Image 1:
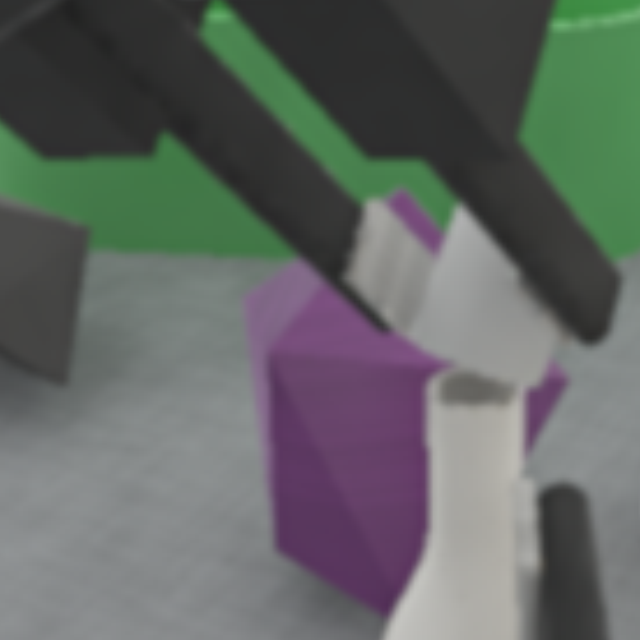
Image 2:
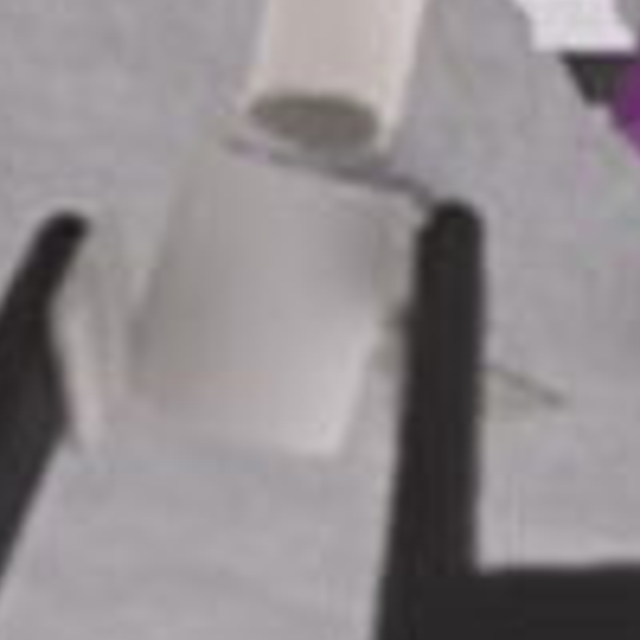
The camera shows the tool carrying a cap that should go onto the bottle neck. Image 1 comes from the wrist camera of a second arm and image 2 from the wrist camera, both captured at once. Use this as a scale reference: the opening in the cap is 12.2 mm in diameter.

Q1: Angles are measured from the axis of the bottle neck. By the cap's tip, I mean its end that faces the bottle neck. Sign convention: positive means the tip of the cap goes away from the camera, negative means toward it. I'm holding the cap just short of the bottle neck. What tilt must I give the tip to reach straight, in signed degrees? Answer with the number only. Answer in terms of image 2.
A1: 27

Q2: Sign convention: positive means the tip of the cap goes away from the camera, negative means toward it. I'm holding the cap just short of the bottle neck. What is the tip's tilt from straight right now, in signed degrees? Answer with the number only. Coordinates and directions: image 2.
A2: -27

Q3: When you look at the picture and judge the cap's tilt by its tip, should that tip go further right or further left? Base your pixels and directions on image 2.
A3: The tip should go further left.

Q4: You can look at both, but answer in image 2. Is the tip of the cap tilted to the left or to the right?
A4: The tip is tilted to the right.

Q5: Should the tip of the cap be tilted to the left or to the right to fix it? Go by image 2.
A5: The tip should be tilted to the left.
